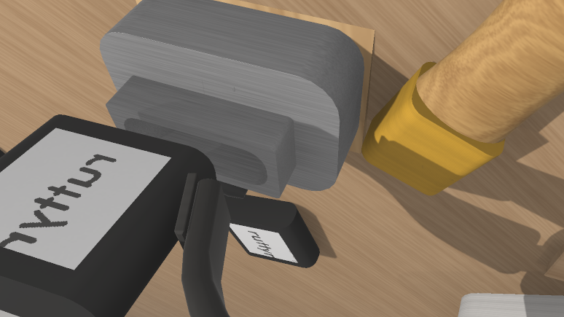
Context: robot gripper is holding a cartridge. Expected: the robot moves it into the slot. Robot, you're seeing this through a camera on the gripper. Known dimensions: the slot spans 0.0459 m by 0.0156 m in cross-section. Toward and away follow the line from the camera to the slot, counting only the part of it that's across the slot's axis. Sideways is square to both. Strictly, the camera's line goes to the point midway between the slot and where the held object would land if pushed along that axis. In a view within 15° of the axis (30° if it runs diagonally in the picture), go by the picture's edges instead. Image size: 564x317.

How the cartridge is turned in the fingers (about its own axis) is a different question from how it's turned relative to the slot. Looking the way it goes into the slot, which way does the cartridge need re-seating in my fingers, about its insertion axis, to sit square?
Counterclockwise
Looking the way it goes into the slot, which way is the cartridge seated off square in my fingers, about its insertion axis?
Clockwise
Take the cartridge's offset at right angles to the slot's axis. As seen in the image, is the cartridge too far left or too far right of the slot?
Too far left
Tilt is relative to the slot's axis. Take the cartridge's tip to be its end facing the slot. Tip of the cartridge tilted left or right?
Right
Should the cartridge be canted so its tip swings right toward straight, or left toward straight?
Left
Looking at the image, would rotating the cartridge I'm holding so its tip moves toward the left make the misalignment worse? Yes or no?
No
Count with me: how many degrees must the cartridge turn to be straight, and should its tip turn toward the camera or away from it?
9 degrees, toward the camera.
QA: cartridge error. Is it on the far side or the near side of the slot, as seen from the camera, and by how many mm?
Near side, 10.0 mm
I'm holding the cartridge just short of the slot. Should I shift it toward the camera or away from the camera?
I should shift it away from the camera.
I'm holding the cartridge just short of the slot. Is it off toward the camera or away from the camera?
It's off toward the camera.
